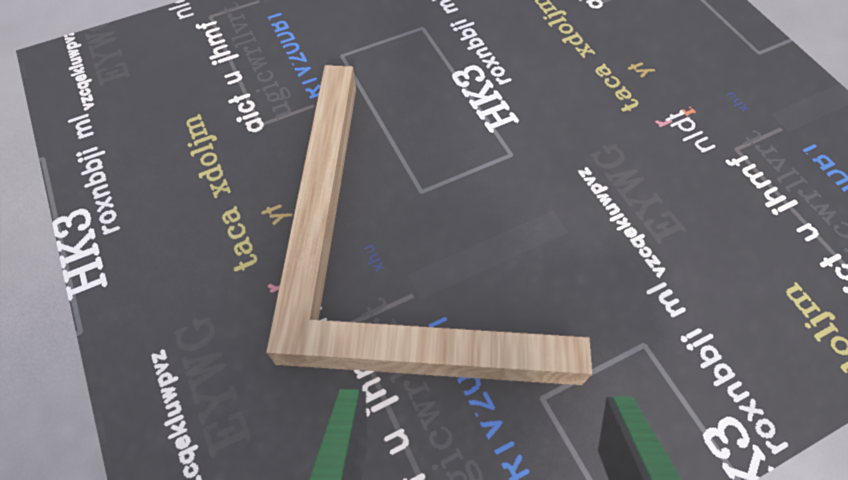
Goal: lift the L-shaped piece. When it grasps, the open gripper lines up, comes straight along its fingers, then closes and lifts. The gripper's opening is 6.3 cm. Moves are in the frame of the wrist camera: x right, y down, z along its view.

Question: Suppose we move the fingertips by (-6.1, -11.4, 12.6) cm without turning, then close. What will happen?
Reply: It's held firmly, and lifts cleanly.
